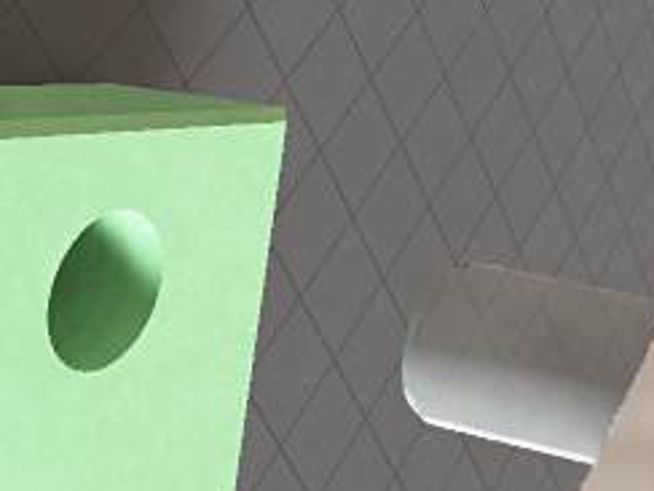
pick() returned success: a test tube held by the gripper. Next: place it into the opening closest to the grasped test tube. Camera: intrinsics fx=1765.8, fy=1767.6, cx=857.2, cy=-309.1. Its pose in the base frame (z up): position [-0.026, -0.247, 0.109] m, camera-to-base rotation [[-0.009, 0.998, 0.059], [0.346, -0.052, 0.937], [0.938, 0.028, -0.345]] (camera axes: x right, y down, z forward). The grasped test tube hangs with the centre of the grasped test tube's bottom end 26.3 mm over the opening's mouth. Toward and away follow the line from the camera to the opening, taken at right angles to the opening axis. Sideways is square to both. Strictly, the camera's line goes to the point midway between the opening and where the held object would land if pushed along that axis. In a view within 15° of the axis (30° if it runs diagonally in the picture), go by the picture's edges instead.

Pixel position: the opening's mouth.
[107, 290]

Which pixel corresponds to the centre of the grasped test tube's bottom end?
[442, 339]

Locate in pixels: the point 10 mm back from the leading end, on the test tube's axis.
[578, 369]

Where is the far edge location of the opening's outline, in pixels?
[157, 299]

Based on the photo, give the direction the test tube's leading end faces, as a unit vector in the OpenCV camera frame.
[-0.94, -0.07, 0.34]

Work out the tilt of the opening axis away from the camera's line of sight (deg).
50°

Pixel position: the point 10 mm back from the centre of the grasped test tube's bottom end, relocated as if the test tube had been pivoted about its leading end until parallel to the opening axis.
[578, 363]

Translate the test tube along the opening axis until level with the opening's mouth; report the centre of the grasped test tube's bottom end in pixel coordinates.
[122, 281]

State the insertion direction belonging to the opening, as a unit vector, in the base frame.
[0.00, 0.00, -1.00]

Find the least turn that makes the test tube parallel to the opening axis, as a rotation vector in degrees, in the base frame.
[0, -2, 0]

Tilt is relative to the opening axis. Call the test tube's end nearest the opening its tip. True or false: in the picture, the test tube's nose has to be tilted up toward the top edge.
False

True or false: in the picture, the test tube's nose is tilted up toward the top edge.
True

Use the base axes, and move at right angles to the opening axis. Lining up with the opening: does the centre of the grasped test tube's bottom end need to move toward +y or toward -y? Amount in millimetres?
-y, 1.5 mm

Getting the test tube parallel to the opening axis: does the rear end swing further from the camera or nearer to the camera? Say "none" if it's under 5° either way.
none

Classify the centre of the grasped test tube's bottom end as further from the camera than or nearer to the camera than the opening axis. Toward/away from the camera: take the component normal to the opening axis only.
further

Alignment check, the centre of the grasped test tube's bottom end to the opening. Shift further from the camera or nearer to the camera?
nearer

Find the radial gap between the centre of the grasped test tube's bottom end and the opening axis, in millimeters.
1.5 mm
